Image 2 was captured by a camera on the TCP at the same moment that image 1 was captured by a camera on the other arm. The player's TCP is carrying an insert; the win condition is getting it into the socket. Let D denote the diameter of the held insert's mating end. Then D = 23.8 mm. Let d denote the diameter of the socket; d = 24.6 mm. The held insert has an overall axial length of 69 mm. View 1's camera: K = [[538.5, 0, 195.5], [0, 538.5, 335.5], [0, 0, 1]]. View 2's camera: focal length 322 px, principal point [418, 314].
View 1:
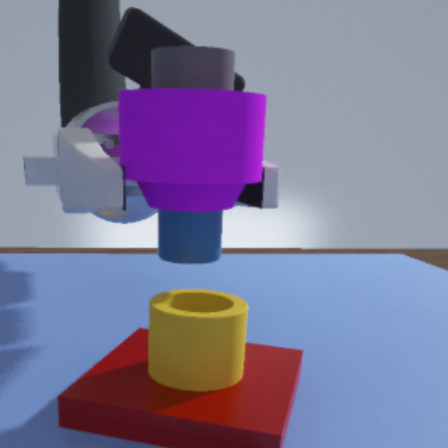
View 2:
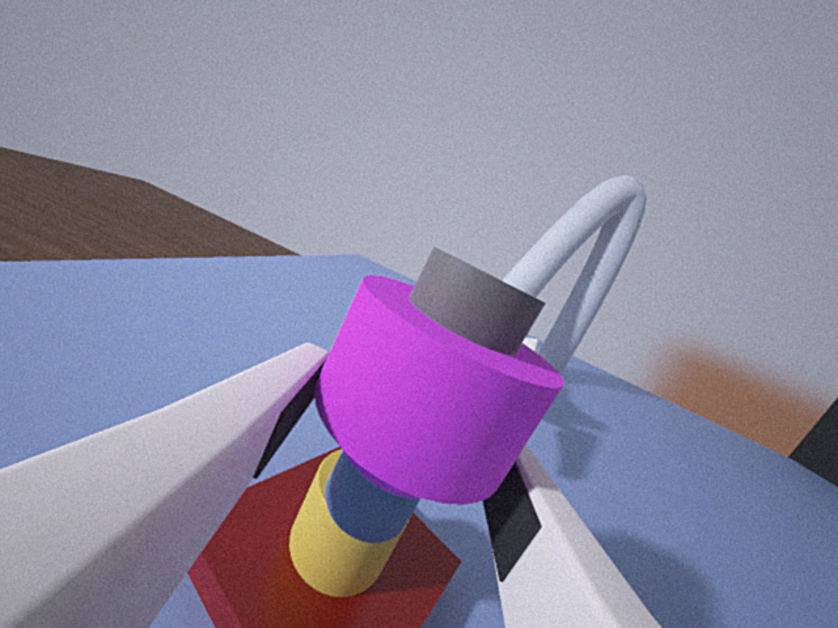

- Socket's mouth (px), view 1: [198, 301]
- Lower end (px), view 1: [189, 257]
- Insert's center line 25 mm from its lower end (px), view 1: [190, 188]
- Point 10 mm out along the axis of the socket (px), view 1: [200, 273]
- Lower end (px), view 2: [366, 502]
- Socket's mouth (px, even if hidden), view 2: [367, 484]
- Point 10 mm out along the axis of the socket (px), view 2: [379, 461]
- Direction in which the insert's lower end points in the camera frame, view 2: [-0.44, 0.87, 0.21]
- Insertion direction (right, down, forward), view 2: [-0.42, 0.88, 0.21]
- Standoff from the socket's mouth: 11.5 mm
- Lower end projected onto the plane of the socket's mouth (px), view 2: [350, 533]
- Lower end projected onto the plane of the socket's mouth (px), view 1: [188, 287]

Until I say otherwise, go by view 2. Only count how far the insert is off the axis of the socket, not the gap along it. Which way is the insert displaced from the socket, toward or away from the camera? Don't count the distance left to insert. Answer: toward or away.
toward

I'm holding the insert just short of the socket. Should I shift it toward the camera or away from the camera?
I should shift it away from the camera.

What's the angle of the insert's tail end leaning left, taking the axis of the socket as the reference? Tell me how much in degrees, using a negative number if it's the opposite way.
-1.2

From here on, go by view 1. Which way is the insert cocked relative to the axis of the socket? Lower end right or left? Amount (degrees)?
1.2 degrees right
